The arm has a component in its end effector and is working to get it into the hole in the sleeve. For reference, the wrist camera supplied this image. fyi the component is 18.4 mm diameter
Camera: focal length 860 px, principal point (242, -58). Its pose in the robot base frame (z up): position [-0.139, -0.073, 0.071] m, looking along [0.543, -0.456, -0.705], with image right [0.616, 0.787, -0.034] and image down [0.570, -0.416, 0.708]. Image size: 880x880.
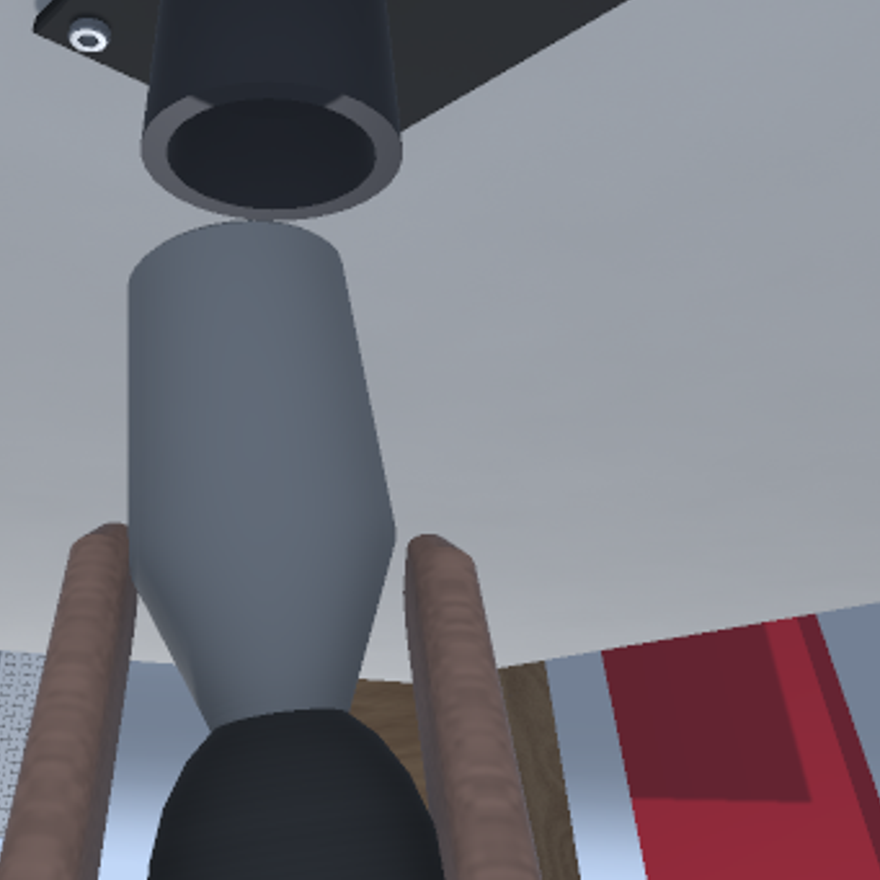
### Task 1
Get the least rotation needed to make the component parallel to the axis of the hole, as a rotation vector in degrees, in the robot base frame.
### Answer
[9, -1, 0]
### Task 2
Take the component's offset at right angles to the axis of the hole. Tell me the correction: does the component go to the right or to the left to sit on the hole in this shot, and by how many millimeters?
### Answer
To the right, 3.0 millimeters
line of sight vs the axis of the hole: 59°
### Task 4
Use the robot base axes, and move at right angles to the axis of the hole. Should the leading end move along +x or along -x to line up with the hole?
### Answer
+x
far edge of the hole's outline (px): (268, 209)
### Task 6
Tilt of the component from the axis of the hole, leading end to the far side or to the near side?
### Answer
far side
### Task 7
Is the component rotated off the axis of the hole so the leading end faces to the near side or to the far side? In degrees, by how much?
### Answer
far side, 5°
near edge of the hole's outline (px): (273, 98)
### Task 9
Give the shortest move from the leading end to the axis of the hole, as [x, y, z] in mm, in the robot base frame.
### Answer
[4.6, 0.1, 0.0]
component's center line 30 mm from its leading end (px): (282, 749)
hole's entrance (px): (270, 158)
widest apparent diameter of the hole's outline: 209 px
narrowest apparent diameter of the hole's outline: 111 px
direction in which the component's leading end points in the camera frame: [-0.10, -0.65, 0.76]
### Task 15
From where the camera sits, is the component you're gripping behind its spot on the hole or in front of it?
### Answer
In front
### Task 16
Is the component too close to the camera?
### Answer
Yes.
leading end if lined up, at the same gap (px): (269, 294)
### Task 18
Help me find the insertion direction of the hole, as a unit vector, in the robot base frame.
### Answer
[0.00, 0.00, -1.00]
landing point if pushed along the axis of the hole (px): (241, 138)
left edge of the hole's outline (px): (166, 155)
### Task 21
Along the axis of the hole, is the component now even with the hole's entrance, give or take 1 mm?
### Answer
no
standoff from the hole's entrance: 13.6 mm
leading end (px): (235, 276)
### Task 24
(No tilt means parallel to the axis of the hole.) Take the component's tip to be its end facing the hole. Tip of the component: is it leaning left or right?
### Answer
Left.
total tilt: 9°
